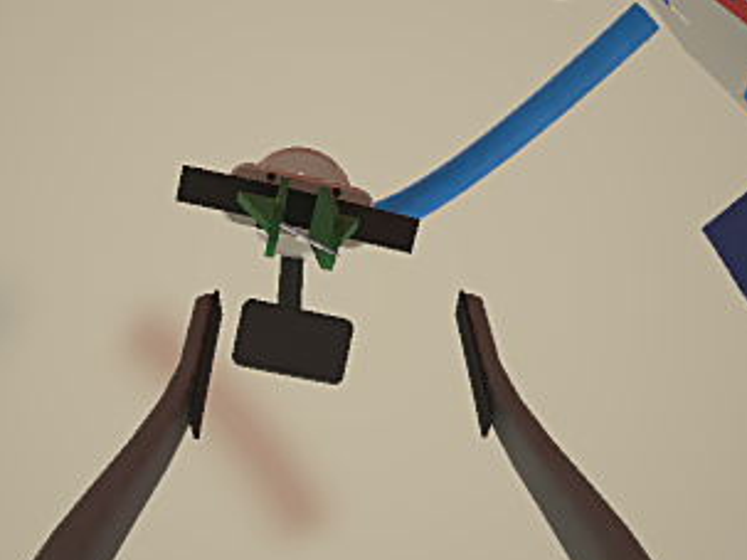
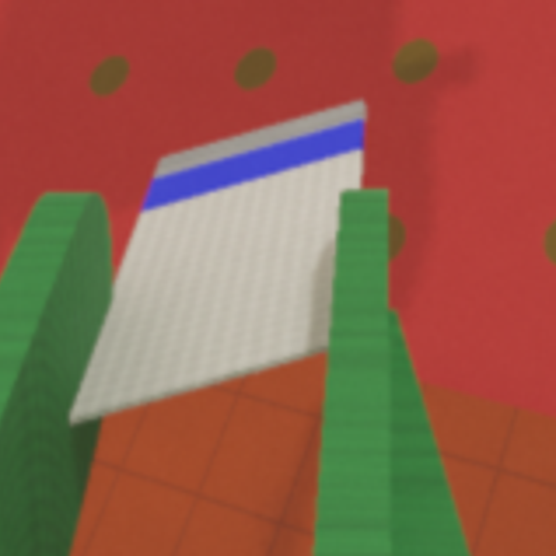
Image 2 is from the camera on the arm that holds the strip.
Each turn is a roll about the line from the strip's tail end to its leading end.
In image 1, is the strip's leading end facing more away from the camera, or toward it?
Toward

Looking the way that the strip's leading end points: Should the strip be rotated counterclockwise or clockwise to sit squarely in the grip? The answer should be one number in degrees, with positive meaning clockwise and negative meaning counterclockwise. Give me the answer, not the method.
+16
